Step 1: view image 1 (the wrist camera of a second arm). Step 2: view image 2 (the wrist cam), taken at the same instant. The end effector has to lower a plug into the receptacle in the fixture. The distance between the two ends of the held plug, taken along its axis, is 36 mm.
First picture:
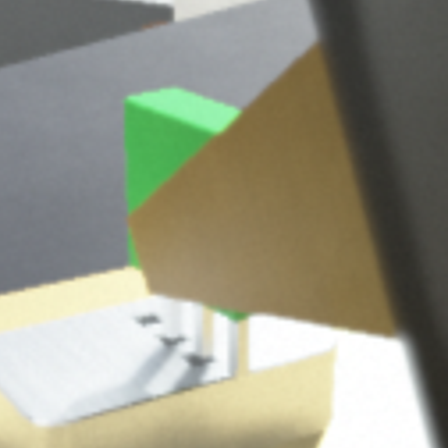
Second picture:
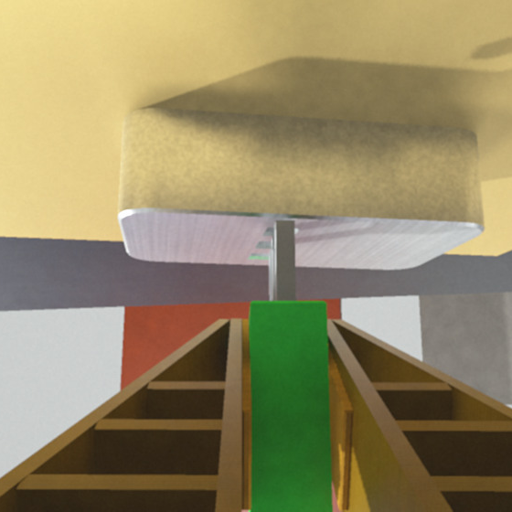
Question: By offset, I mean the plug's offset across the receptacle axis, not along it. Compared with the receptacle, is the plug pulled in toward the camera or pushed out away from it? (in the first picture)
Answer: Pulled in
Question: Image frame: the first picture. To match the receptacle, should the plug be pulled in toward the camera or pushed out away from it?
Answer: Pushed out
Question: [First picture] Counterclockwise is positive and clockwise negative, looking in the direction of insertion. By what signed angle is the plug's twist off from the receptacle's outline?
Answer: +7°
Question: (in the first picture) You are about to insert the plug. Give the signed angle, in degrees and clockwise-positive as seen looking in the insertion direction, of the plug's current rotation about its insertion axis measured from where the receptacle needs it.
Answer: -7°
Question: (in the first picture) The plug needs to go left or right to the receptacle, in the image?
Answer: Left
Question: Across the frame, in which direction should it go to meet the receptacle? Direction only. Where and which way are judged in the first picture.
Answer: left
